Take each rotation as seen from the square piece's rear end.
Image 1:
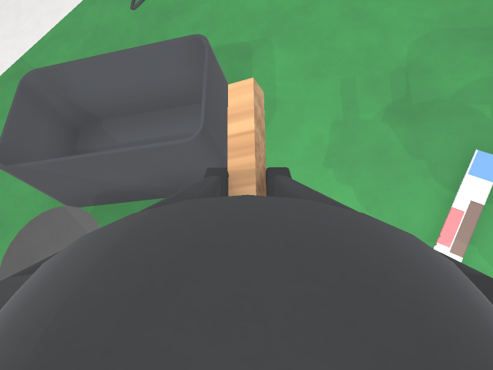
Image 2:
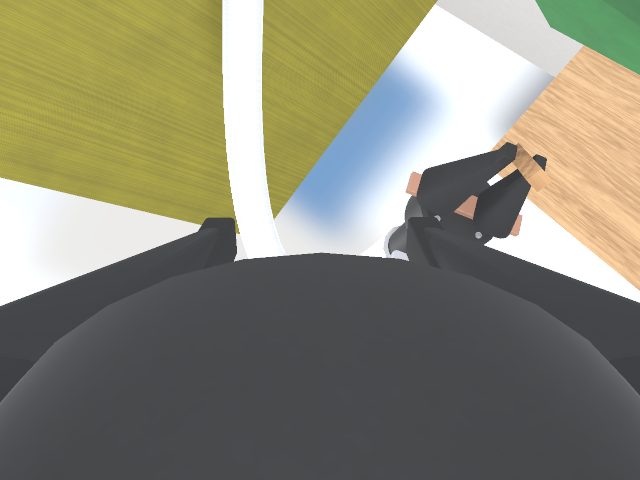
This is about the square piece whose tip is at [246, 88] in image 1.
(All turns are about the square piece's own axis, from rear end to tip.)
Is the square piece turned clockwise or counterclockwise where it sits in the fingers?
counterclockwise

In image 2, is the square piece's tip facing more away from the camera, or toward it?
toward

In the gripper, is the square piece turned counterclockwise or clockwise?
counterclockwise
